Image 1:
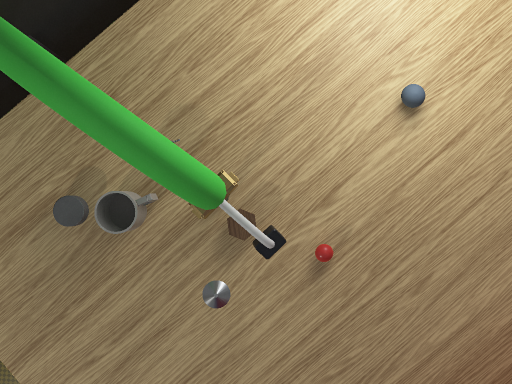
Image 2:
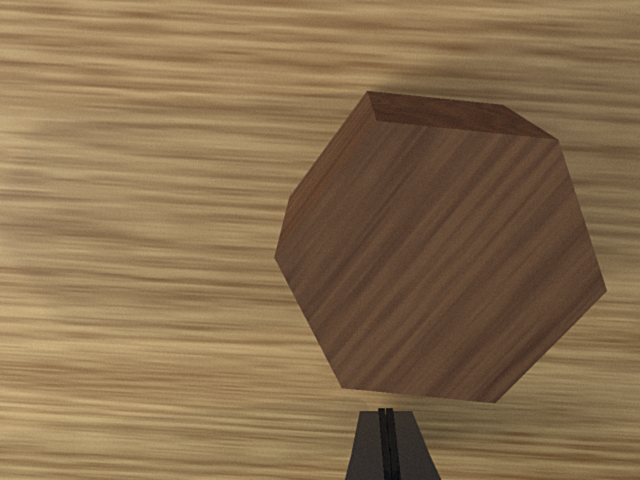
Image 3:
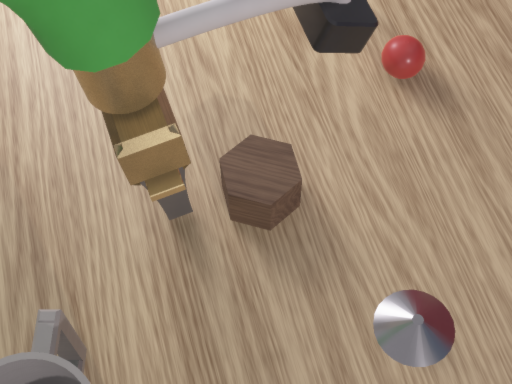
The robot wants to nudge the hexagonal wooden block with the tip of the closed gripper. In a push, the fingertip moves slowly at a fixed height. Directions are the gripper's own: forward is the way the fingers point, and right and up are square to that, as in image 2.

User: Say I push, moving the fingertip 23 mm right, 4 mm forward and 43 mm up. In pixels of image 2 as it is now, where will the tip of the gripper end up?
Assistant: (492, 274)

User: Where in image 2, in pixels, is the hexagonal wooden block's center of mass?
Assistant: (427, 237)

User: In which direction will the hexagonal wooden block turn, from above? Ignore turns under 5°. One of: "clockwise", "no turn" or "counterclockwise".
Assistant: counterclockwise
